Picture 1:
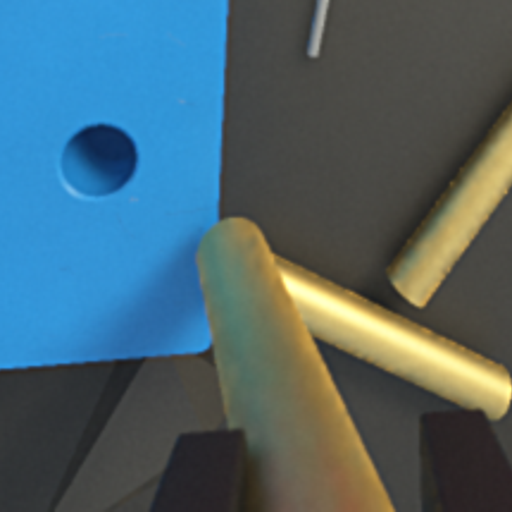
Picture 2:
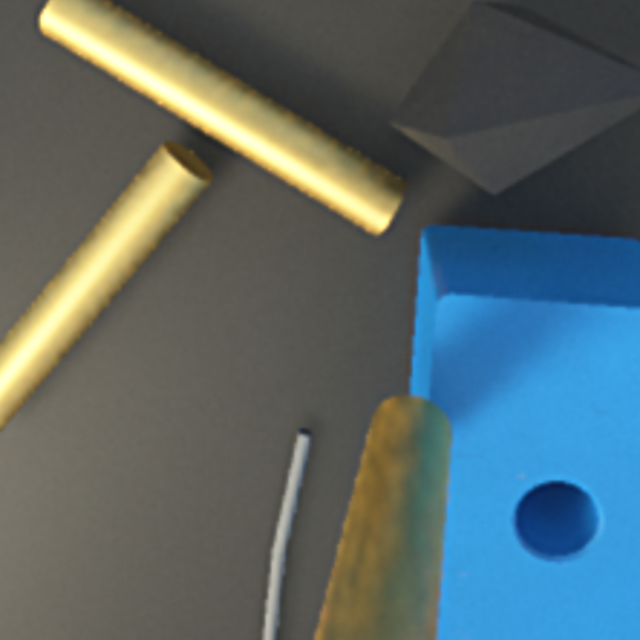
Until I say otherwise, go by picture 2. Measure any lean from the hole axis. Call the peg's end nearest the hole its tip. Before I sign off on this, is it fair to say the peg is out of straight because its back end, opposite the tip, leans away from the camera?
Yes

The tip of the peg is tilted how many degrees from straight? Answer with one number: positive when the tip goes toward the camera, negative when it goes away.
+2°

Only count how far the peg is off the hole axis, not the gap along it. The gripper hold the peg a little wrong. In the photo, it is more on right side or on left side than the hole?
Left side

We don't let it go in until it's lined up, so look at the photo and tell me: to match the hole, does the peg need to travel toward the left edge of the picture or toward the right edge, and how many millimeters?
Toward the right edge, 21.3 mm

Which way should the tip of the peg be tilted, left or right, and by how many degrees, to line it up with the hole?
Left, 9 degrees

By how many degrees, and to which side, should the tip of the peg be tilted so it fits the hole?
9° to the left

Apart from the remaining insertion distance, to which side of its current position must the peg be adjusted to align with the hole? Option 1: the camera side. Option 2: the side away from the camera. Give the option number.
2

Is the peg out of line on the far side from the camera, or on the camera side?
On the camera side, 24.8 mm.

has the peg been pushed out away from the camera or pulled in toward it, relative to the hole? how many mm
pulled in toward the camera, 24.8 mm
